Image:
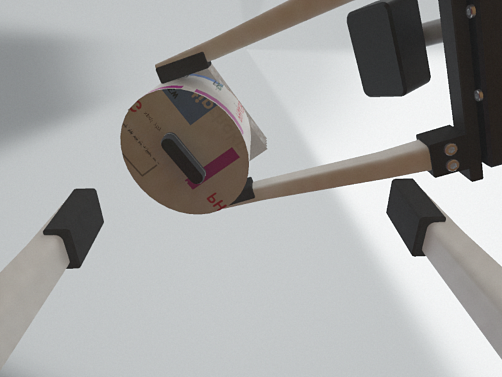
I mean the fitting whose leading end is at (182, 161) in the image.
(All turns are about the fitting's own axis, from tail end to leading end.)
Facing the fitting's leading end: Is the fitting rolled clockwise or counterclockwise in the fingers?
counterclockwise
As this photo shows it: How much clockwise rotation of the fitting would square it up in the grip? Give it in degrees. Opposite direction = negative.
+18.0
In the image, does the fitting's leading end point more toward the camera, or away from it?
toward
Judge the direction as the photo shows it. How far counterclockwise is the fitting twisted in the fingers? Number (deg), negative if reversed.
+18.0
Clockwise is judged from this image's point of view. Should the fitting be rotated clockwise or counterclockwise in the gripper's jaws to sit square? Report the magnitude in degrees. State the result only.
18.0° clockwise
